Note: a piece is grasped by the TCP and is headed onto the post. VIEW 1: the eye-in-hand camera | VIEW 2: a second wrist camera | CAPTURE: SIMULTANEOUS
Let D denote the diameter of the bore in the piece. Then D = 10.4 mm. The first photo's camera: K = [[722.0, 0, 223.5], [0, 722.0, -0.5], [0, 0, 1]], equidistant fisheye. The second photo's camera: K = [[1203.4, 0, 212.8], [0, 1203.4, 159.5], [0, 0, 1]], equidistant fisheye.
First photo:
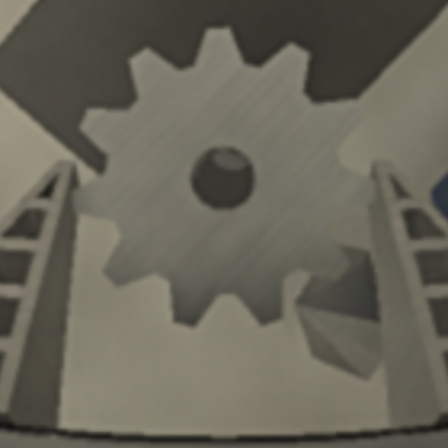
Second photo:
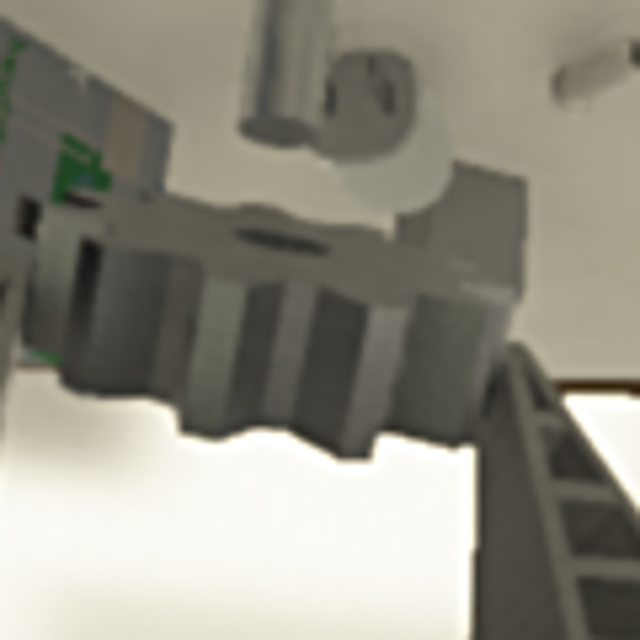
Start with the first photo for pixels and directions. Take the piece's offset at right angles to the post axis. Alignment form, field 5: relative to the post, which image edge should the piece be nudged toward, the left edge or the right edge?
Right edge
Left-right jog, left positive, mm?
-2 mm
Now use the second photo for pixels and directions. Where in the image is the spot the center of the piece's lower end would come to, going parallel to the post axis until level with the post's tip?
[294, 131]
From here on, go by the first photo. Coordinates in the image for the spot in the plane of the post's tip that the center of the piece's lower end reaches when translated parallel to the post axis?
[225, 153]
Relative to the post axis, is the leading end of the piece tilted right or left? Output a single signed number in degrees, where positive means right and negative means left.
1
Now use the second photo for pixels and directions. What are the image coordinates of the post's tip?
[278, 132]
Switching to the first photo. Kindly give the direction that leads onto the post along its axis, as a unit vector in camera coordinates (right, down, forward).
[0.01, -0.20, 0.98]
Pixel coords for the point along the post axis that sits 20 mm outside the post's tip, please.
[233, 195]
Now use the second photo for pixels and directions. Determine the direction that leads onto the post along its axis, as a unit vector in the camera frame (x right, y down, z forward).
[0.13, -0.92, 0.36]
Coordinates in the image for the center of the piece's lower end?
[282, 241]
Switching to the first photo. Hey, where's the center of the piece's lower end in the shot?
[224, 180]
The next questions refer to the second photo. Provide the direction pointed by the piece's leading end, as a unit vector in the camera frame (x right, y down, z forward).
[0.18, -0.98, -0.11]
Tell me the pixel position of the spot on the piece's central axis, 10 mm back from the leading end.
[264, 334]
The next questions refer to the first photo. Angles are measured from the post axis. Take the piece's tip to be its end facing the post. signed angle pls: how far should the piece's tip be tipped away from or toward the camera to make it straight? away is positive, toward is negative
-28°
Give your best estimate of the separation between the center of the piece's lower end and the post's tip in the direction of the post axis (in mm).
12 mm
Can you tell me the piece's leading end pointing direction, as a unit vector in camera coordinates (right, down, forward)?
[0.02, 0.28, 0.96]
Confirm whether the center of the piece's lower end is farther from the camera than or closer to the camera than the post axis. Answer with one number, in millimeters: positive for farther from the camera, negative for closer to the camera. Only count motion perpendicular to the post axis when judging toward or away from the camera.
1
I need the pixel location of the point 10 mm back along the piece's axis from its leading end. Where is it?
[223, 179]
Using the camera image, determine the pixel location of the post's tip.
[233, 148]
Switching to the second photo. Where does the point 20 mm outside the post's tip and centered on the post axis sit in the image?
[256, 313]
